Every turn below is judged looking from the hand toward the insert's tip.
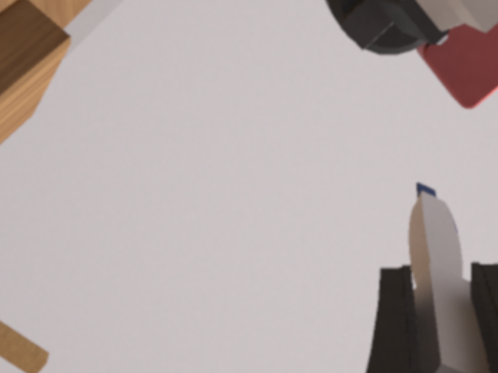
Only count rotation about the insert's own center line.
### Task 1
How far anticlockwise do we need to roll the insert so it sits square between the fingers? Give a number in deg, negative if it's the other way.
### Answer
28
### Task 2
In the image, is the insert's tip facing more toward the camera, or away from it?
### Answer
Away
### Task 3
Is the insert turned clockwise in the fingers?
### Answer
Yes
